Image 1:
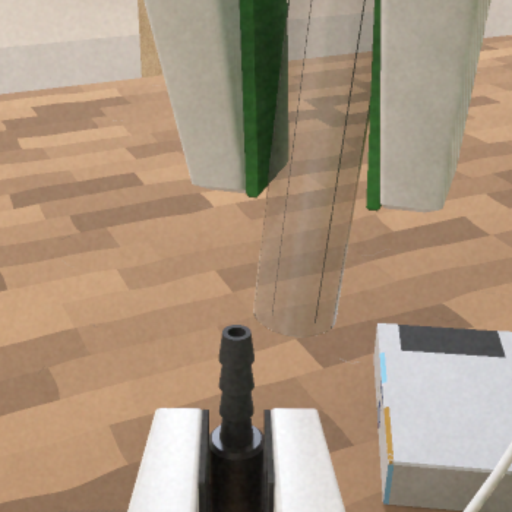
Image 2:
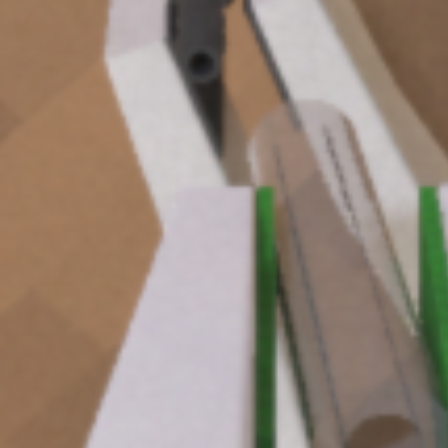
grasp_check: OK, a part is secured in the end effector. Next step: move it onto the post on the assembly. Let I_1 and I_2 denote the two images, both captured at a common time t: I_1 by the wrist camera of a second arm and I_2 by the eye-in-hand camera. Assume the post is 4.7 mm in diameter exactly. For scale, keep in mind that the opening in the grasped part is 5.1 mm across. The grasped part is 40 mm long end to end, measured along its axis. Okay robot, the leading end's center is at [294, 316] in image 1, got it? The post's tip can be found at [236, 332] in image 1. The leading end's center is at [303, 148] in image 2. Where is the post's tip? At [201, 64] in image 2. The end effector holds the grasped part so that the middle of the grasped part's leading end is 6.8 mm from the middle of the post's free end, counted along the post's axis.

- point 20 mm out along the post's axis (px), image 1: [236, 185]
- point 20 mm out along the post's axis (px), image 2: [200, 185]
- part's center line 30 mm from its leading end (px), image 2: [358, 353]
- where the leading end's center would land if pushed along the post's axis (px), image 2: [299, 108]
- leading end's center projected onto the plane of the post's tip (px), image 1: [292, 365]
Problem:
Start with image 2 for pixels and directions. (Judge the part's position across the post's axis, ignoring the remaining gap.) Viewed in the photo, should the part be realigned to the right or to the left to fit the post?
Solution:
Left
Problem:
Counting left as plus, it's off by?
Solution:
-9 mm
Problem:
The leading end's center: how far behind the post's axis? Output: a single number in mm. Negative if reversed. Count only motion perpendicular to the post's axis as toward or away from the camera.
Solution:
5
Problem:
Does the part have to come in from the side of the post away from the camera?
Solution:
Yes
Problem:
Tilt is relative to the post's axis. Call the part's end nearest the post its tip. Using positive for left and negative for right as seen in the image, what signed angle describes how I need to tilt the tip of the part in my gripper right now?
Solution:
-4°
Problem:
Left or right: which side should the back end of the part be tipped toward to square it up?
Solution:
Left
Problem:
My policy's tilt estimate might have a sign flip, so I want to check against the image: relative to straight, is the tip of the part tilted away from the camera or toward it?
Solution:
The tip is tilted away from the camera.
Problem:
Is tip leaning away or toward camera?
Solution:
away
